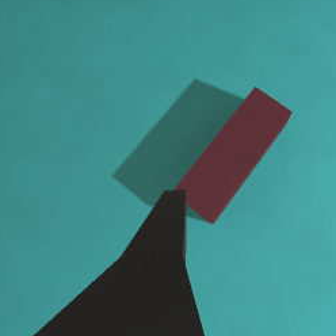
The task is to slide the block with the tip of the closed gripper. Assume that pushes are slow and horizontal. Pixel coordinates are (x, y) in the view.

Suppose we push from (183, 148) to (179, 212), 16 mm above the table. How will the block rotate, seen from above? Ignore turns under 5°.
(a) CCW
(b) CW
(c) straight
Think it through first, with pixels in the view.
In the view, it goes mostly down.
The center of mass is at (234, 155).
The push's line passes left of the center of mass.
Pushing down, left of the center of mass, turns it counterclockwise.
Answer: a
